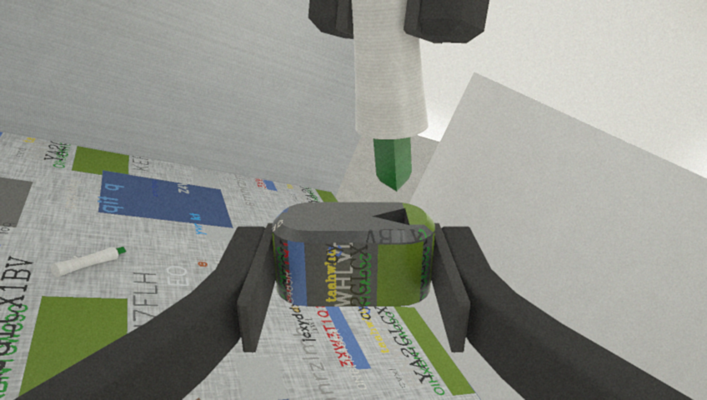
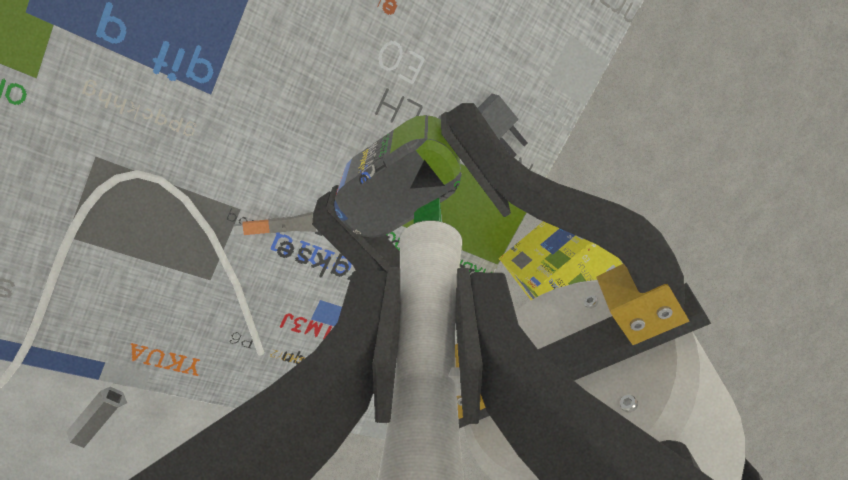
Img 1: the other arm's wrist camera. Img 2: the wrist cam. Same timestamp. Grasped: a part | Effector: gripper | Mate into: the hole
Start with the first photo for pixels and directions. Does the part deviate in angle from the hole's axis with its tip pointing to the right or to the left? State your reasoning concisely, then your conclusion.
Tip at [395, 184]
20 mm back along its center line: [388, 76]
If it were straight, that would be at [399, 73]
The difference has a component of 10.5 px to the left
At about 5.98 px/mm, that's 10.5 / 5.98 = 1.8 mm
Its back end leans asin(1.8 / 20) = 5° that way, so its tip points to the right
So: Right
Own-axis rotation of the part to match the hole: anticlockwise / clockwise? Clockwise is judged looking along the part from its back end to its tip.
Anticlockwise
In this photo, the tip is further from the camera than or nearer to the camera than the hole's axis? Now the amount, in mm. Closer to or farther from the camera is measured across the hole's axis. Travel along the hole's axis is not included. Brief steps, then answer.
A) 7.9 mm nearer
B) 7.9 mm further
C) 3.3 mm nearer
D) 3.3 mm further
The first photo: tip at [395, 184], hole at [395, 216]
The second photo: tip at [432, 207], hole at [426, 178]
Let g be the gap along the axis, d the offset away from the first photo's camera, and s the offset to the right in the first photo
s ≈ -0.3 mm
In the first photo it looks 6.0 mm out along the axis: 0.91 g + 0.42 d = 6.0
In the second photo it looks 6.5 mm out along the axis: 0.47 g - 0.76 d - 0.46 s = 6.5
Solving: g = 8.1 mm, d = -3.3 mm
So: C
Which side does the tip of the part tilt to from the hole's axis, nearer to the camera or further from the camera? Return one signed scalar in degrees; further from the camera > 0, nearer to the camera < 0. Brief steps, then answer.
Tip at [395, 184]
20 mm back along its center line: [388, 76]
If it were straight, that would be at [399, 73]
The difference has a component of 1.7 px nearer to the camera
At about 0.75 px/mm, that's 1.7 / 0.75 = 2.3 mm
Its back end leans asin(2.3 / 20) = 7° that way, so its tip points further from the camera
So: 7
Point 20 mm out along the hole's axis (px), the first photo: [399, 117]
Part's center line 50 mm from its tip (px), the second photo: [423, 415]
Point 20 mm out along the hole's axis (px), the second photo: [424, 225]
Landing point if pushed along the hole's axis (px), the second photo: [432, 189]
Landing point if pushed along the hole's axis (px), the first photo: [393, 223]
